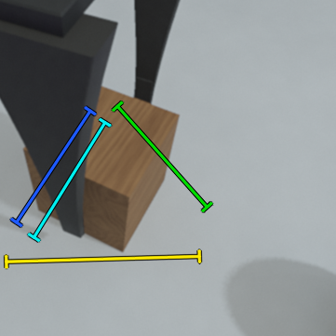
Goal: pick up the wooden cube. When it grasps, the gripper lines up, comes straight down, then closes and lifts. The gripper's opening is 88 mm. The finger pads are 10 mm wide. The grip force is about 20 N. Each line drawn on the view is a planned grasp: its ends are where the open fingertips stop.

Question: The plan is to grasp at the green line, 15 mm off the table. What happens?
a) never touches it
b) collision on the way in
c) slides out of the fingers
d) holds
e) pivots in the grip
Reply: c
